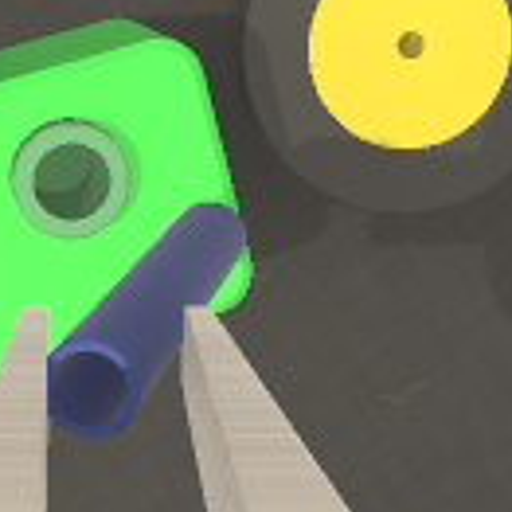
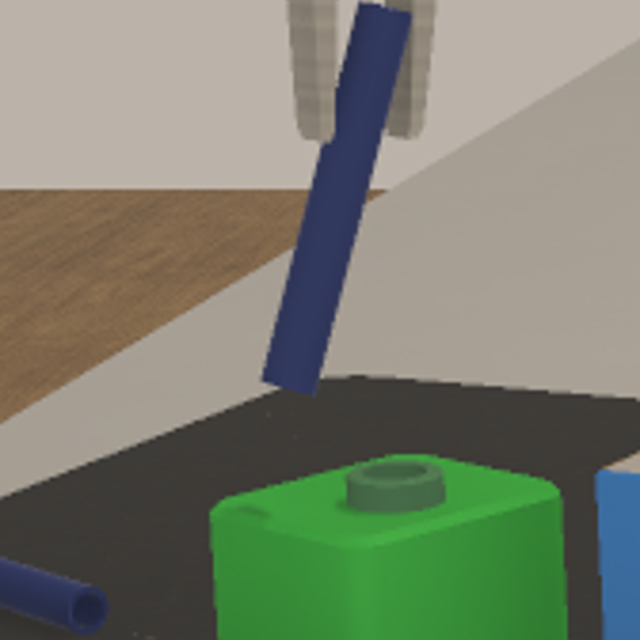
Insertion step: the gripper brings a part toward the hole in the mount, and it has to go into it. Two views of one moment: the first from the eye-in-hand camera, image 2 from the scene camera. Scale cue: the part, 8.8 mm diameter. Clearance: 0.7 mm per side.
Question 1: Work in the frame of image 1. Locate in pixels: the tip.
(210, 236)
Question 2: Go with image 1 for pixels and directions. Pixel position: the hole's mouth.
(71, 182)
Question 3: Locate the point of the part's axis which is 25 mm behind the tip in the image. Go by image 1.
(171, 285)
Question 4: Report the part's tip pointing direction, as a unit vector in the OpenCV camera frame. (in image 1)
[0.25, -0.20, 0.95]
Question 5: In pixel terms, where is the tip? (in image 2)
(287, 388)
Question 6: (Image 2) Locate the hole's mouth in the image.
(394, 471)
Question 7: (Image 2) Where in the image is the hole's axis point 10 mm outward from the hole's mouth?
(390, 409)
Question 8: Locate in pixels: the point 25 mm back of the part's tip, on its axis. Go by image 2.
(327, 233)
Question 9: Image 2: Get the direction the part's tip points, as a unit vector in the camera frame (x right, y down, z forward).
[-0.25, 0.97, 0.02]
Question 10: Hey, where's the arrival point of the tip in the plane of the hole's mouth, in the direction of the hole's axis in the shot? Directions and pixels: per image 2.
(293, 480)
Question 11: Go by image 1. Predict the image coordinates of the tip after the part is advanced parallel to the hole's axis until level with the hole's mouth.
(188, 214)
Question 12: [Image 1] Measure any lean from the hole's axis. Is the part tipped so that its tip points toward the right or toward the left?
Its tip points toward the right.
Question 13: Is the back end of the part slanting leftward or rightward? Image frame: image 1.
It slants leftward.
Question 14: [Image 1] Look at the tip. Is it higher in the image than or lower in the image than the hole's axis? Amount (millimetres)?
4.5 mm lower
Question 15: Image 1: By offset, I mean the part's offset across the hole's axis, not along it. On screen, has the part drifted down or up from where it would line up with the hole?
Down
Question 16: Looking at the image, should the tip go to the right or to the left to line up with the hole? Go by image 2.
Right
